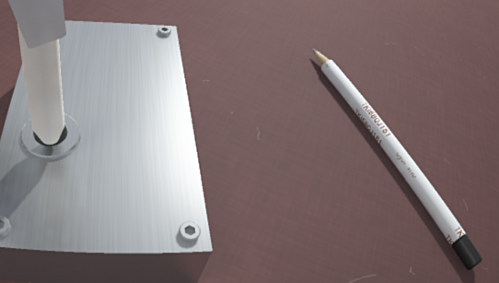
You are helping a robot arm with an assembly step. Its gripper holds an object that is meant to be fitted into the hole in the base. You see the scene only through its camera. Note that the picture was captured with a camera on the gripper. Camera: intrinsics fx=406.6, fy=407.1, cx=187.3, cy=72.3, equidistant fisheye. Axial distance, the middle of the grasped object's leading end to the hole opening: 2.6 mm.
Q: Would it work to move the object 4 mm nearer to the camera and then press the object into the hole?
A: No. That move goes the wrong way. Shift the object 4 mm further from the camera. Then guide it straight in.

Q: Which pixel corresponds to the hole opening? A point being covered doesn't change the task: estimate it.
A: (50, 132)

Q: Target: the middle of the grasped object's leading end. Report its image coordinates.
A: (50, 137)

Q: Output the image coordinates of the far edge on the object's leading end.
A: (49, 130)

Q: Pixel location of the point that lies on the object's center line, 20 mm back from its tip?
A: (43, 86)

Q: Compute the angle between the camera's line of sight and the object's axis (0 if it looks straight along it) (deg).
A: 41°

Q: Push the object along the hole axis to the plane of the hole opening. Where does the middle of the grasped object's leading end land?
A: (50, 143)
